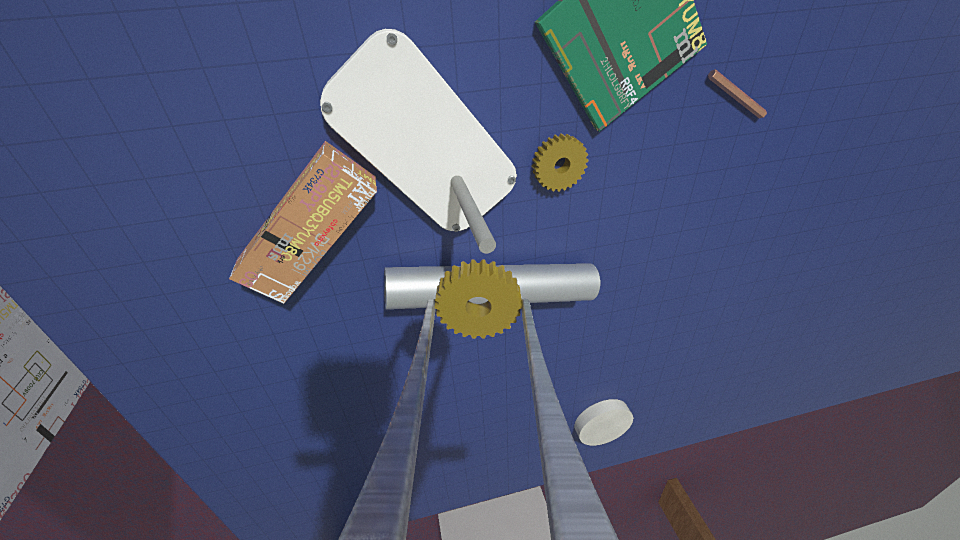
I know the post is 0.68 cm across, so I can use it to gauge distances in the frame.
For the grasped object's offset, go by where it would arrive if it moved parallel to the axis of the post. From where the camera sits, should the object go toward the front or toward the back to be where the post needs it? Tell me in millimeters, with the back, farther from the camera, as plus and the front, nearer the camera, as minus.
-2.6 mm

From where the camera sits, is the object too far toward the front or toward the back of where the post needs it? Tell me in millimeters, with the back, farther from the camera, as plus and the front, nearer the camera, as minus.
+2.6 mm

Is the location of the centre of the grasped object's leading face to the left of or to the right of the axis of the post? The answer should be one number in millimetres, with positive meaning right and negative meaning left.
-10.0

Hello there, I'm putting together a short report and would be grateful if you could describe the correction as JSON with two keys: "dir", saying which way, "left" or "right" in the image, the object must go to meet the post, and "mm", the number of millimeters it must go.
{"dir": "right", "mm": 10.0}

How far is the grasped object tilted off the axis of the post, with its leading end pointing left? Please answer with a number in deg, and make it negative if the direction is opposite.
-12

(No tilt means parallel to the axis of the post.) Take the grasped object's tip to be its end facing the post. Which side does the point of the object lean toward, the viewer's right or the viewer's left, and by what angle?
The viewer's right, 12°

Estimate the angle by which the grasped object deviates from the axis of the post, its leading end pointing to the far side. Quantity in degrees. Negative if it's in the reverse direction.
5

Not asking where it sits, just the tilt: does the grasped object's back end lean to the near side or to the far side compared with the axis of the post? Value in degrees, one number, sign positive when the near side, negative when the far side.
5

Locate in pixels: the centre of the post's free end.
x=487, y=246

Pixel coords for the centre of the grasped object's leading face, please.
x=478, y=294

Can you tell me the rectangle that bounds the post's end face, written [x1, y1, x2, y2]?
[479, 238, 496, 253]

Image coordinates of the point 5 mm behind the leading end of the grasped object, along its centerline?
x=478, y=303

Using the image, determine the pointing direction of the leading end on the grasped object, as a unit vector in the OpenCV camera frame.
[0.00, -0.58, 0.81]

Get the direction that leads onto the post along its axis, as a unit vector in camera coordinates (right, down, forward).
[-0.23, -0.57, 0.79]

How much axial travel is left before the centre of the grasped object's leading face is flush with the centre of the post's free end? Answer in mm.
20.9 mm

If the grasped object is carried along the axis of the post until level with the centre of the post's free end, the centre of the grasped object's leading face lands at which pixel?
x=465, y=261

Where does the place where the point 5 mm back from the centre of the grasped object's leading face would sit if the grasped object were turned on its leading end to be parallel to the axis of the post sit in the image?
x=481, y=303
